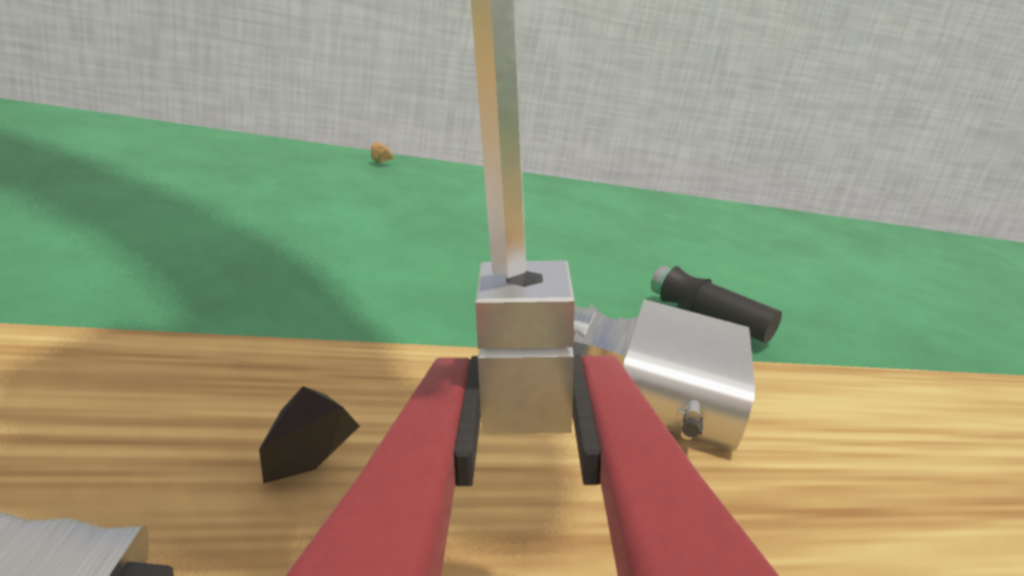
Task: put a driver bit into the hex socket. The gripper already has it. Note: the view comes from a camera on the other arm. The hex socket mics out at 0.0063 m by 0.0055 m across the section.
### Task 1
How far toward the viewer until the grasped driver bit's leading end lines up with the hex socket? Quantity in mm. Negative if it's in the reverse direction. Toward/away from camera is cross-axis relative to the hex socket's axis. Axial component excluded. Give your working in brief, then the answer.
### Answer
Leading end at (509, 268), hex socket at (524, 278)
Gap along the axis ≈ 1.7 mm
Pushed straight in, it lands at (509, 279)
Its miss has a component of 0.6 px toward the viewer
Scale that way ≈ 2.67 px/mm
Offset = 0.6 / 2.67 = 0.2 mm
Final answer: -0.2
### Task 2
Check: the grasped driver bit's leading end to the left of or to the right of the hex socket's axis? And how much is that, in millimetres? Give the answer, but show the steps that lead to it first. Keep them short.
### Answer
Leading end at (509, 268), hex socket at (524, 278)
Gap along the axis ≈ 1.7 mm
Pushed straight in, it lands at (509, 279)
Its miss has a component of 14.7 px to the left
Scale that way ≈ 6.75 px/mm
Offset = 14.7 / 6.75 = 2.2 mm
Final answer: 2.2 mm left
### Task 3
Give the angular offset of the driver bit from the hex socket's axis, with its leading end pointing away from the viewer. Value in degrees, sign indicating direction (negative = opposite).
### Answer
11
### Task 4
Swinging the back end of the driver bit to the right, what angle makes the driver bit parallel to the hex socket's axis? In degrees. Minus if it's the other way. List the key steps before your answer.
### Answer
Leading end at (509, 268)
30 mm back along its center line: (497, 62)
If it were straight, that would be at (503, 53)
The difference has a component of 6.4 px to the left
At about 8.01 px/mm, that's 6.4 / 8.01 = 0.8 mm
Its back end leans asin(0.8 / 30) = 2° that way, so its leading end points to the right
Final answer: 2
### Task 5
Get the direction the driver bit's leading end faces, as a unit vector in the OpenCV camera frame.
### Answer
[0.05, 0.82, 0.58]
